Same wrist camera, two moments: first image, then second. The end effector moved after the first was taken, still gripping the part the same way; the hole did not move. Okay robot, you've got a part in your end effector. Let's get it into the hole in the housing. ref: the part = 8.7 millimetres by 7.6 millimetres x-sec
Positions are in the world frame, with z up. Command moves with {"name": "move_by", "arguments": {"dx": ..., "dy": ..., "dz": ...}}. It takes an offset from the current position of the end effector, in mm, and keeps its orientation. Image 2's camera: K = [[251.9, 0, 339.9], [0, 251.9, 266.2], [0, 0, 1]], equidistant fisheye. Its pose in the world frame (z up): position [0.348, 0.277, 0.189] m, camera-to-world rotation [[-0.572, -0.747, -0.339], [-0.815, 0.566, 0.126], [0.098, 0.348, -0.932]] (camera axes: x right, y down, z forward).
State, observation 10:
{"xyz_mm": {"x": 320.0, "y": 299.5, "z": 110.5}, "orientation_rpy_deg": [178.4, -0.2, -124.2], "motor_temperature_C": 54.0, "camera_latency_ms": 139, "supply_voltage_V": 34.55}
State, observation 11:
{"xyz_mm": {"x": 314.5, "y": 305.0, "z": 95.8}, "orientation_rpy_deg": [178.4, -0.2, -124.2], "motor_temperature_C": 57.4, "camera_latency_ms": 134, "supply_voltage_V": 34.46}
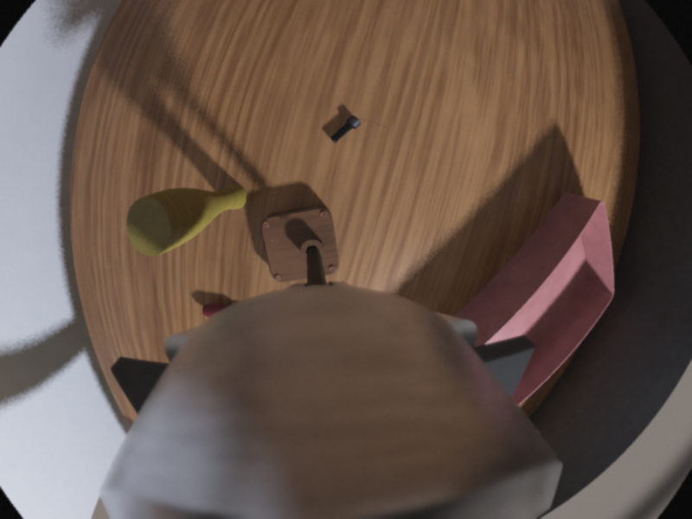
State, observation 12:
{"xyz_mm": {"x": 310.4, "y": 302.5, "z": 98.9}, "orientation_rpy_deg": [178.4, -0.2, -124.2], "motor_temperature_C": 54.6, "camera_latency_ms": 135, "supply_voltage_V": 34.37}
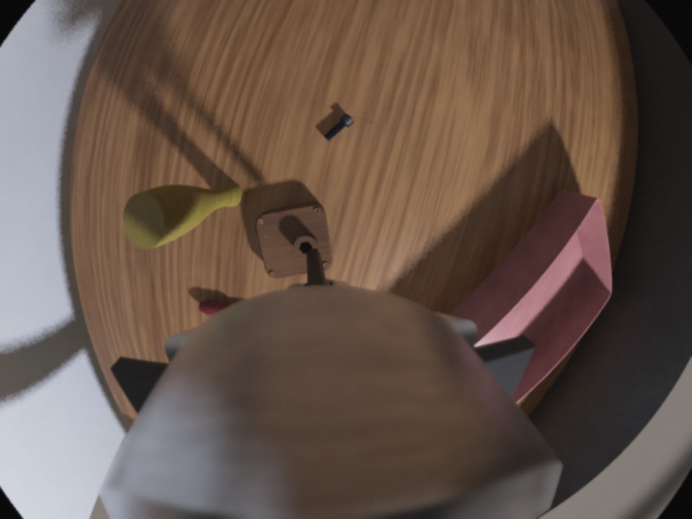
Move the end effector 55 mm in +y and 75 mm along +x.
{"name": "move_by", "arguments": {"dx": 75.0, "dy": 55.0, "dz": 0.0}}
